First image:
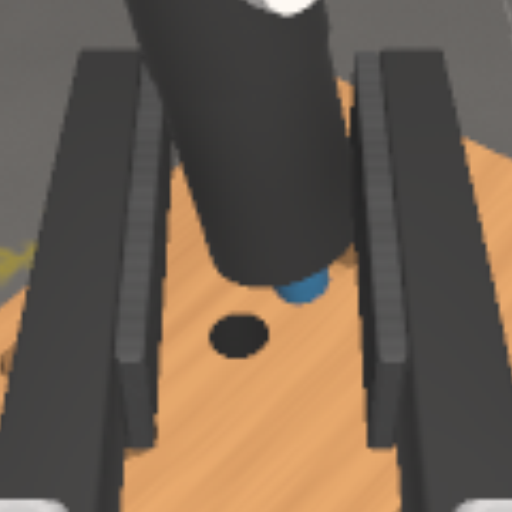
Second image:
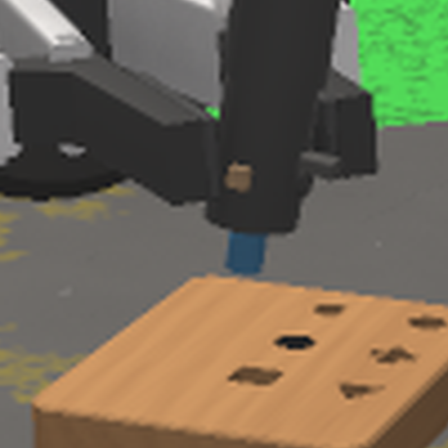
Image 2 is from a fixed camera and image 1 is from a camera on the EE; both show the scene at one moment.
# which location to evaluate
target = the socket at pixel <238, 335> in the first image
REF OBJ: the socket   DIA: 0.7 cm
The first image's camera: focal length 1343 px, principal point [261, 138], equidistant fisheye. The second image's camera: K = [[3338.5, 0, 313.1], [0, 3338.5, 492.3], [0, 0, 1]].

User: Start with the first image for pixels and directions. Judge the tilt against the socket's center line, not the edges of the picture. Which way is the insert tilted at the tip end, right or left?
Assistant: Right
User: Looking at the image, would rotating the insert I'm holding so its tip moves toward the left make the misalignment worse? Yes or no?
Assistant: No
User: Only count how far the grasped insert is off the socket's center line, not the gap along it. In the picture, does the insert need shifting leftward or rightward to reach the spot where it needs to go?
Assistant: It needs shifting leftward.
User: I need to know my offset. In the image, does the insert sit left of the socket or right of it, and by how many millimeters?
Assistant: Right of it, 7.6 mm
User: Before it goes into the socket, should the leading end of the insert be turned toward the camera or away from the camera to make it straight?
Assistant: away
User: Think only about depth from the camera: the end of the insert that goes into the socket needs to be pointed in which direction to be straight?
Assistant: Away from the camera
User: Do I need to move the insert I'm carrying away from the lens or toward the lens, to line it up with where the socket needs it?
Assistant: I need to move it away from the lens.
